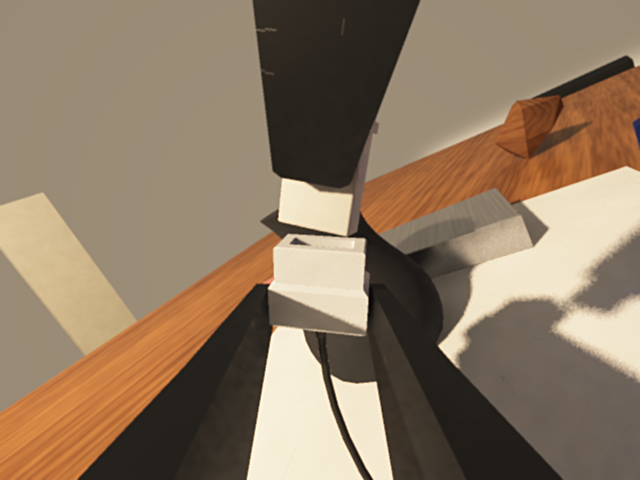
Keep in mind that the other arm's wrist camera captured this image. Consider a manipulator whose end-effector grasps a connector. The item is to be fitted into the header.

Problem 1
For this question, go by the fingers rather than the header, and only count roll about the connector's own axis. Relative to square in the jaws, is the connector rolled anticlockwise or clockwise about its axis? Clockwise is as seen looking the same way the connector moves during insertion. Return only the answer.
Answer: Clockwise
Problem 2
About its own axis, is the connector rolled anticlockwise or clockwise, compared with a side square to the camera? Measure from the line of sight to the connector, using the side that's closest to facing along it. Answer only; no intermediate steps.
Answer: Clockwise
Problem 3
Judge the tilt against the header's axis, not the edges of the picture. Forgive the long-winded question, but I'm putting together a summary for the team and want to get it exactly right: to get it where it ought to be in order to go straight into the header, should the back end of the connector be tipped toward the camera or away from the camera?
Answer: Toward
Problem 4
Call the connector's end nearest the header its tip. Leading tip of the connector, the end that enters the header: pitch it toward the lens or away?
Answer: Away
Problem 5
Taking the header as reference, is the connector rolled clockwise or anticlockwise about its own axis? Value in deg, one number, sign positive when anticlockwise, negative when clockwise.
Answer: -15
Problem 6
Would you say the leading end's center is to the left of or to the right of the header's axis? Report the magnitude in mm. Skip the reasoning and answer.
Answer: Left, 1 mm
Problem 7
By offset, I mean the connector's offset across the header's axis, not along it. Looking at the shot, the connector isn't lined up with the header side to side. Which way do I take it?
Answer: Right
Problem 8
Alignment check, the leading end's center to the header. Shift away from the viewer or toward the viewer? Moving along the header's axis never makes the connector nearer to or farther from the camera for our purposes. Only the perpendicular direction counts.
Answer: Away
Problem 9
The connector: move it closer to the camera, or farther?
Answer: Farther
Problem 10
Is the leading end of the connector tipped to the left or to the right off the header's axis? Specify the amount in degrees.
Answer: Left, 7°
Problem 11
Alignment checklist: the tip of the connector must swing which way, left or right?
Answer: right
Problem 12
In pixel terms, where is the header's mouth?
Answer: x=322, y=242
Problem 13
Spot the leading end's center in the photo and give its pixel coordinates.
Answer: x=317, y=226
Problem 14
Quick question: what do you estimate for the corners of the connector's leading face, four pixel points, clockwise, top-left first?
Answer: x=277, y=221, x=291, y=218, x=357, y=232, x=347, y=237
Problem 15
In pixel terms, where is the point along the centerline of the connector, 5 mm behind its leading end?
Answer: x=320, y=204
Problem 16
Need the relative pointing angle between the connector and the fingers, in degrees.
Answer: 8°
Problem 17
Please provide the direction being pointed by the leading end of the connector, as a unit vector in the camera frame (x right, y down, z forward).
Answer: [-0.13, 0.96, 0.24]
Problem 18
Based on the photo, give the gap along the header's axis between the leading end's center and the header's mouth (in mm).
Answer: 8 mm
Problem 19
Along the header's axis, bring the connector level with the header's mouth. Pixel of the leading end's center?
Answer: x=316, y=262
